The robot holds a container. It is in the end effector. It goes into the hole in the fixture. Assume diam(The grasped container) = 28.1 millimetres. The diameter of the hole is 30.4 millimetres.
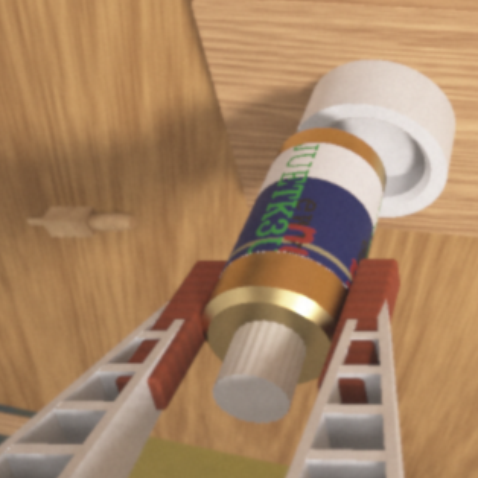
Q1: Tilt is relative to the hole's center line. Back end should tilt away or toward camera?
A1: away

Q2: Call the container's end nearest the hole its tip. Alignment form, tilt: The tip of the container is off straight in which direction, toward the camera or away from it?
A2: The tip is off straight by 8° away from the camera.

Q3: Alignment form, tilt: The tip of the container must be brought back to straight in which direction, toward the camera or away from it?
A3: The tip must be brought back 8° toward the camera.

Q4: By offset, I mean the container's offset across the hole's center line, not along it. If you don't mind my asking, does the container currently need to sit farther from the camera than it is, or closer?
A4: farther

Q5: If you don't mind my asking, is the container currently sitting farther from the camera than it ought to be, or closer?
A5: closer

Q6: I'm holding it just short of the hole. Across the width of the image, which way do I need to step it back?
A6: To the right.
